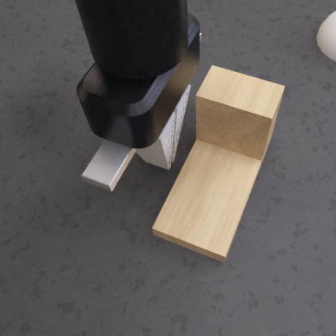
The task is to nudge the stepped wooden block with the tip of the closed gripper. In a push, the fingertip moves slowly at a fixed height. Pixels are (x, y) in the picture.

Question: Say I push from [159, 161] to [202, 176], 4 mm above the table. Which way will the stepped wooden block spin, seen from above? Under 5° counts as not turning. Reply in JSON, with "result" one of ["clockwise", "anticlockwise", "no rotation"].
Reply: {"result": "anticlockwise"}
